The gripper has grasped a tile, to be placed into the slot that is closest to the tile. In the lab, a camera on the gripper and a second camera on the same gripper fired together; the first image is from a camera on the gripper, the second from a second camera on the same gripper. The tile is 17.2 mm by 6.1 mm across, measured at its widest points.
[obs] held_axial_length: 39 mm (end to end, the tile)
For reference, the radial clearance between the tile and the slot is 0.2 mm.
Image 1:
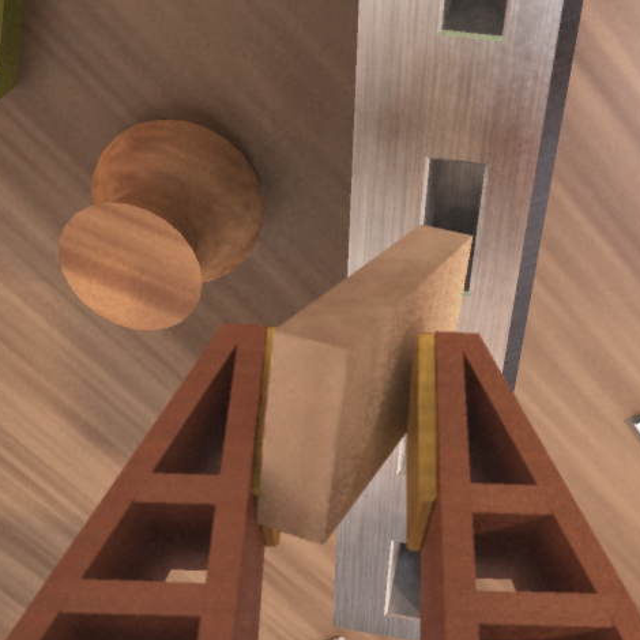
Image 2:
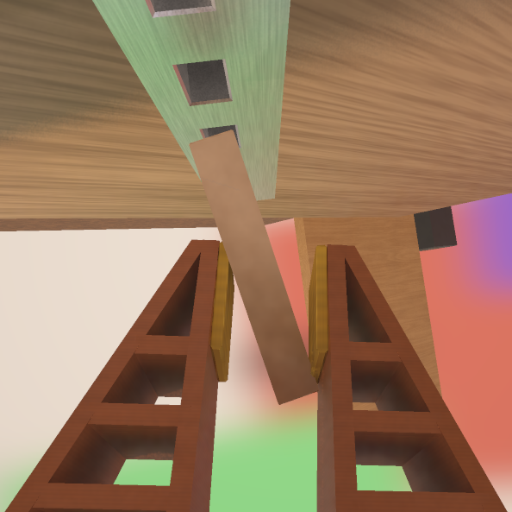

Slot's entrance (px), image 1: (449, 229)
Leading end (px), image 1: (435, 301)
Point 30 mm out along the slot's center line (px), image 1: (416, 383)
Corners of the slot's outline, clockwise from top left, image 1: (429, 160), (485, 167), (468, 293), (417, 286)
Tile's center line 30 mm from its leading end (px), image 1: (339, 399)
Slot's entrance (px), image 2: (205, 84)
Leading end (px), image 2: (212, 136)
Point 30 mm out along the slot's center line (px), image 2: (229, 277)
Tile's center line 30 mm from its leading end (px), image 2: (275, 324)
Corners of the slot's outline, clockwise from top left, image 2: (175, 65), (222, 60), (230, 100), (191, 105)
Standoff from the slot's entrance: 0.0094 m
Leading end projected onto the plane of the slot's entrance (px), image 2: (204, 74)
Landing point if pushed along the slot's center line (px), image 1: (444, 259)
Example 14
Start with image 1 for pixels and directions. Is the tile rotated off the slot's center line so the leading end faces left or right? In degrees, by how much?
Right, 12.1 degrees
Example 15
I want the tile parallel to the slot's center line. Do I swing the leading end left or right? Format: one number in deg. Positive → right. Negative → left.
-12.1
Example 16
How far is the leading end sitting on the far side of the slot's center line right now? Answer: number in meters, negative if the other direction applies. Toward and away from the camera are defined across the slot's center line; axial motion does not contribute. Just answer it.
0.0043
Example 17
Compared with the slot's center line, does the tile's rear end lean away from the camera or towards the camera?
Towards
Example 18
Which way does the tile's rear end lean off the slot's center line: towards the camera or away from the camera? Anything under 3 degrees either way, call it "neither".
Towards
